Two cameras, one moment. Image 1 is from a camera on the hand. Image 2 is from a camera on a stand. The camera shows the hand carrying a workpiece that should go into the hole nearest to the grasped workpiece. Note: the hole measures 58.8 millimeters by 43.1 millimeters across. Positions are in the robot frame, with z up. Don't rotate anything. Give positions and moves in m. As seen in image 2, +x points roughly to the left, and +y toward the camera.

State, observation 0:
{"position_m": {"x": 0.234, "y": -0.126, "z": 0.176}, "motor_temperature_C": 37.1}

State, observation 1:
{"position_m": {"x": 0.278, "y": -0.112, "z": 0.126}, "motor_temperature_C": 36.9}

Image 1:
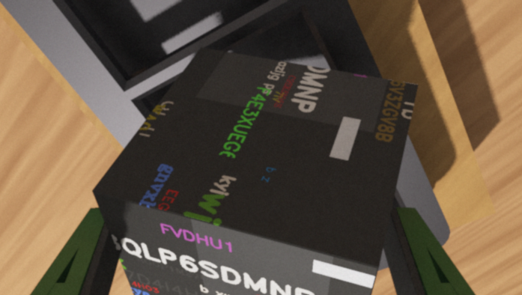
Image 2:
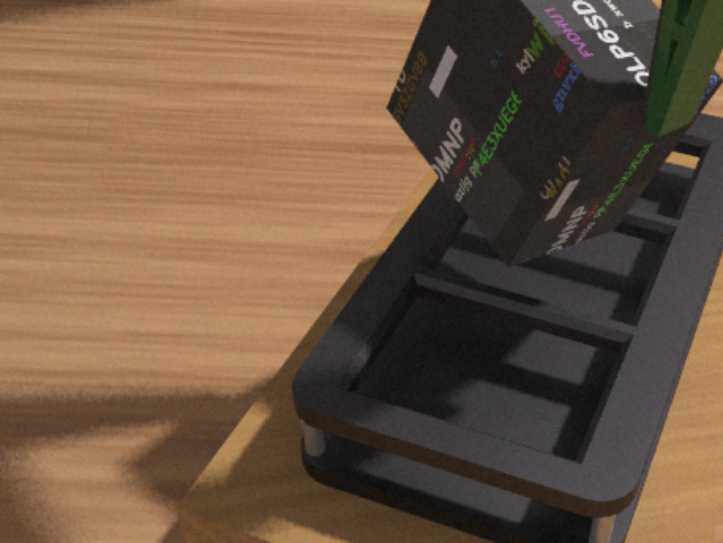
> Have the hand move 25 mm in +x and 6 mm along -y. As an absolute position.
{"x": 0.303, "y": -0.118, "z": 0.126}
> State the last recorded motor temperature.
36.9 C
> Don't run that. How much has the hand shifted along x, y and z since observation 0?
{"x": 0.044, "y": 0.014, "z": -0.050}
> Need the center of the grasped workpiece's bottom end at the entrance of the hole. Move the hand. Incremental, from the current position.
{"x": -0.016, "y": 0.005, "z": -0.020}
